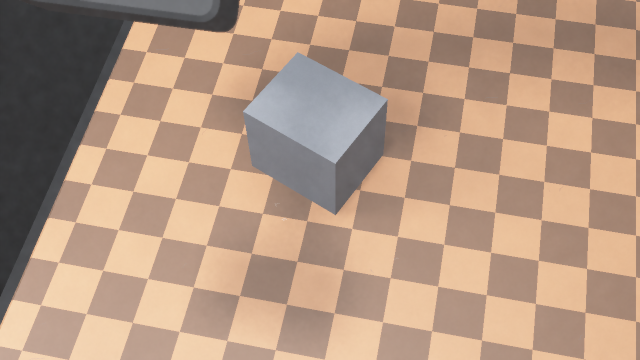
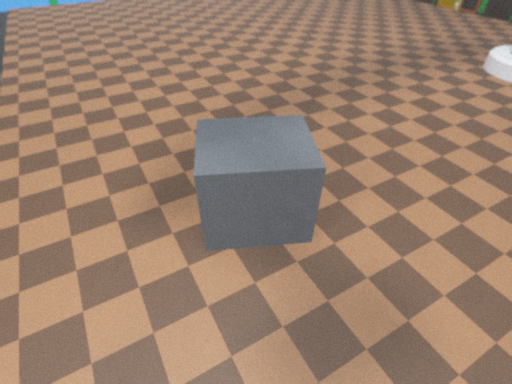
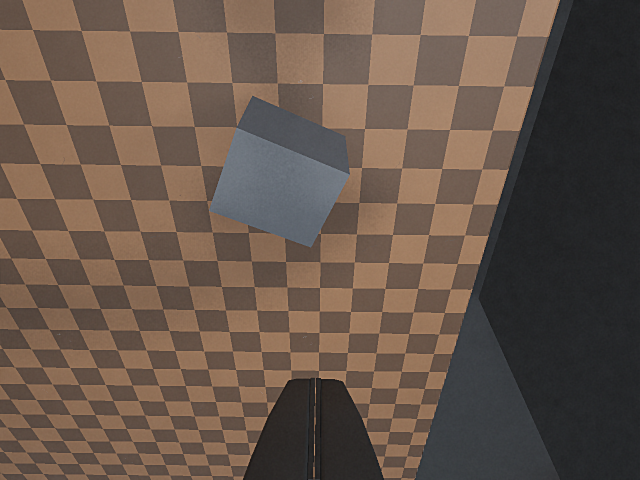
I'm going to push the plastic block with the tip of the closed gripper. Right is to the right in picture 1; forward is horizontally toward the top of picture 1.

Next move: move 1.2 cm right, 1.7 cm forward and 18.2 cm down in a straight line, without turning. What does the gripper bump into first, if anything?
The plastic block
